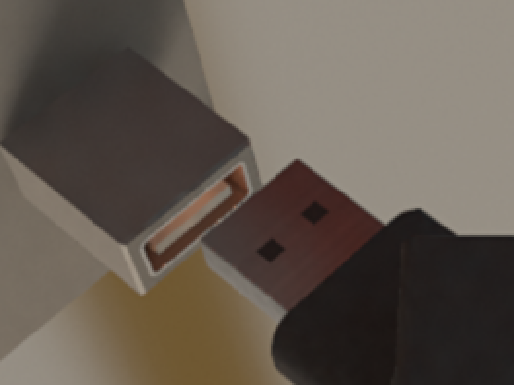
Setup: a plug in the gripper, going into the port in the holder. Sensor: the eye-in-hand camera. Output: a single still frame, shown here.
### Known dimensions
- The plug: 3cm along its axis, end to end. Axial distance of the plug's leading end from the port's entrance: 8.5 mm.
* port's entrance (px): (197, 218)
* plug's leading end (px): (252, 210)
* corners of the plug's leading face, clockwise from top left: (197, 238), (296, 155), (303, 185), (207, 266)
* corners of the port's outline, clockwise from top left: (141, 245), (241, 162), (250, 194), (153, 275)
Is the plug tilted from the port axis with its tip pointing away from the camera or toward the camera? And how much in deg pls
0.0°
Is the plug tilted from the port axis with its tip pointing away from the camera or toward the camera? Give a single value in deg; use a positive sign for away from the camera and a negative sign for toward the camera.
0.0
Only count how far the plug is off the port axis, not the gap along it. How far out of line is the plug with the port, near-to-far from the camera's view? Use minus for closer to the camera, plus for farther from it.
-7.4 mm
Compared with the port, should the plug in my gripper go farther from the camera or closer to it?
It should go farther from the camera.
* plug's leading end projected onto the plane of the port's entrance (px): (188, 161)
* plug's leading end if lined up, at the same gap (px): (258, 267)
